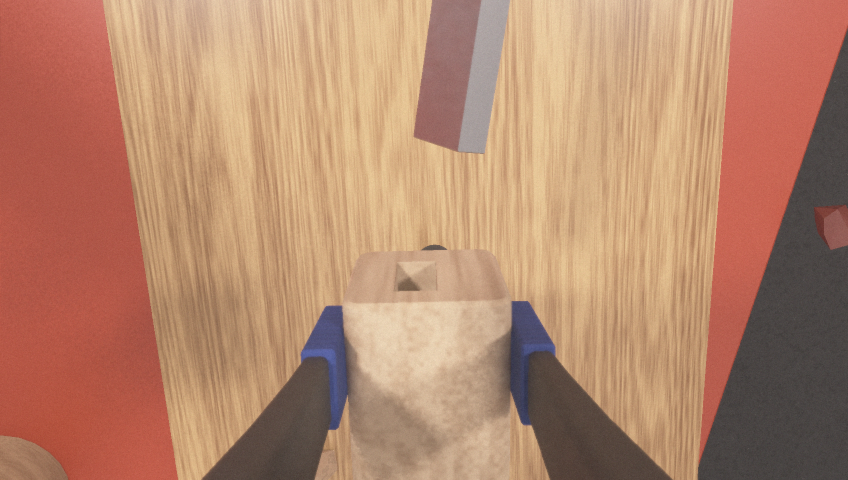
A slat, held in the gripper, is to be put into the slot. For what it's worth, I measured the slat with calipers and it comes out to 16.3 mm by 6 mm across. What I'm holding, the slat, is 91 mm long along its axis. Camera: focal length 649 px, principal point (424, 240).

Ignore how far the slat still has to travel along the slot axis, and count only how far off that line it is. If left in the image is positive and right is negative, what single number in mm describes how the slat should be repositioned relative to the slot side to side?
+6.7 mm
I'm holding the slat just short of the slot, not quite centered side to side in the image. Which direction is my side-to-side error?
Rightward.
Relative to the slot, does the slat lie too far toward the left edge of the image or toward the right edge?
It lies too far toward the right edge.
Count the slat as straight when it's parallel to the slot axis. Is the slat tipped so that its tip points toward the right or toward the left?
Its tip points toward the left.
